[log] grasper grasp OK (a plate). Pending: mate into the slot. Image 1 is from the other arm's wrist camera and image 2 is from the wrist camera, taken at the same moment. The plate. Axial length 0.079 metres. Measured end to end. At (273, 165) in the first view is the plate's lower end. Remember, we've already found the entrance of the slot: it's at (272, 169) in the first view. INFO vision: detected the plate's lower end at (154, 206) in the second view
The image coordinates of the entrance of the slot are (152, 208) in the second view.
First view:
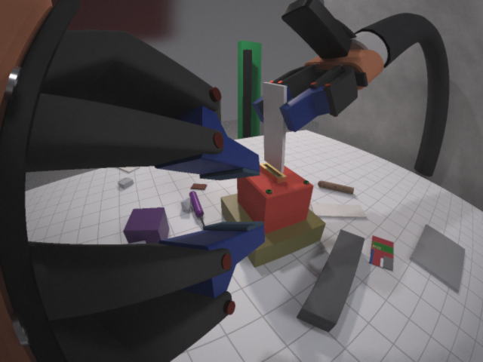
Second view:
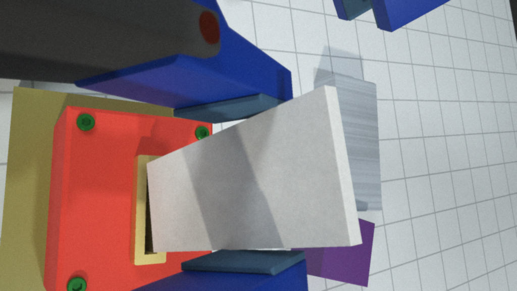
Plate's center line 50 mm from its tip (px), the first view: (274, 116)
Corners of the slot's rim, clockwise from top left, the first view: (263, 164), (266, 163), (282, 175), (278, 176)
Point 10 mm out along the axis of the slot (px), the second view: (162, 208)
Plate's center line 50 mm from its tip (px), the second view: (246, 185)
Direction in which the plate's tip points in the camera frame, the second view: [-0.62, 0.22, 0.75]
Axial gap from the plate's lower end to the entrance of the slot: 4.3 mm
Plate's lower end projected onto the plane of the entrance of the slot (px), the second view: (150, 206)
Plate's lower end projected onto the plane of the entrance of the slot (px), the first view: (273, 169)
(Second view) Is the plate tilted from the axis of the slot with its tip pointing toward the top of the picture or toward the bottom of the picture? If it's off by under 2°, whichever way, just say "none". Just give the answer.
Down
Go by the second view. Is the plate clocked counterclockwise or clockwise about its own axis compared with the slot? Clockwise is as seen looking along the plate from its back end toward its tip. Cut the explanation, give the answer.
Counterclockwise
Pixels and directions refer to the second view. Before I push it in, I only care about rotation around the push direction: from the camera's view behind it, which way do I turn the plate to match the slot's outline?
Clockwise
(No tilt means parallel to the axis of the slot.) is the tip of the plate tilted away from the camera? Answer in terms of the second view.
no
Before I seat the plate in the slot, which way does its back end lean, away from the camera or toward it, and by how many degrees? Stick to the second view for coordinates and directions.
Away from the camera, by 6 degrees.
